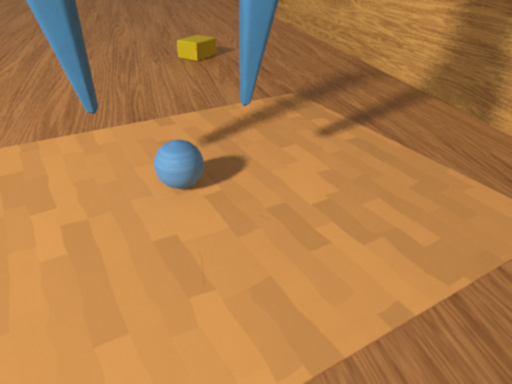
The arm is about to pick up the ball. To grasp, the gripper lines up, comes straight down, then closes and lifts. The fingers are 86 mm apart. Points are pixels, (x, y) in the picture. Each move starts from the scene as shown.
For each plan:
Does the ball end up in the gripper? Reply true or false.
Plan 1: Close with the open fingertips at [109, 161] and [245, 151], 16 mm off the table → true
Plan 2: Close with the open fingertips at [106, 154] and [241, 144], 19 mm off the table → false
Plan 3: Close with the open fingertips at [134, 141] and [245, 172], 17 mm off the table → true
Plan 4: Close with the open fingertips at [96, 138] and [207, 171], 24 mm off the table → false
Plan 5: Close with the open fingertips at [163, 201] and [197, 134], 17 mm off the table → true
